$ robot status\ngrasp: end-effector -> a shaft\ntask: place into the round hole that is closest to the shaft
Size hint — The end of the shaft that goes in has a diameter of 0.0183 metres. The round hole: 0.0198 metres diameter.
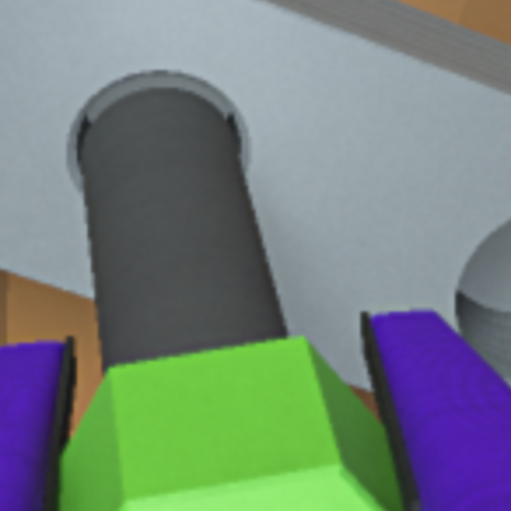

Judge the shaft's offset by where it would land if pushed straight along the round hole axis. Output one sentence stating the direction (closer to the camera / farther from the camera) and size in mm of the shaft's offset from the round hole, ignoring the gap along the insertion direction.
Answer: The shaft is 1.1 mm closer to the camera.
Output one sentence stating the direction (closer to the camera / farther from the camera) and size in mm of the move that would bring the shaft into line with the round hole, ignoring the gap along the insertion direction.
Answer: Move it 1.1 mm farther from the camera.
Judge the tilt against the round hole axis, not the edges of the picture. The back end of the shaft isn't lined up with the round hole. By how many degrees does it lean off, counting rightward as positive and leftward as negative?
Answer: +5°
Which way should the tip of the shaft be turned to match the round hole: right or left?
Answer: Right
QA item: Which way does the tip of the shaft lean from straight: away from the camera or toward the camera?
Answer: The tip leans 3° toward the camera.
